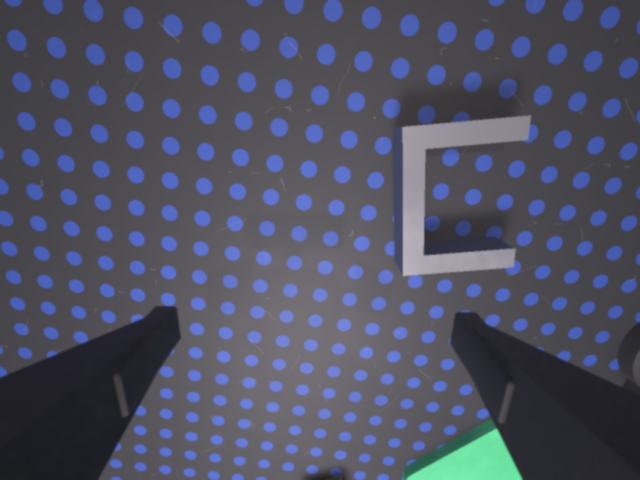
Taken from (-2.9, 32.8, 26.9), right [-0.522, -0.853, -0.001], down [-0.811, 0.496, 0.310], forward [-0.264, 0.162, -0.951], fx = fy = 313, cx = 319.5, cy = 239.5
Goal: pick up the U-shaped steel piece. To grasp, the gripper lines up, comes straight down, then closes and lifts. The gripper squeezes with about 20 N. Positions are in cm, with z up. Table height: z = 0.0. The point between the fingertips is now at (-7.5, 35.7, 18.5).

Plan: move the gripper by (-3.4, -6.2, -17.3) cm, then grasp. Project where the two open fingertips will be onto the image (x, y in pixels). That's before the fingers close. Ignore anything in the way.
(353, 201) and (454, 203)

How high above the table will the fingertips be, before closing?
1.2 cm

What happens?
It's held firmly, and lifts cleanly.
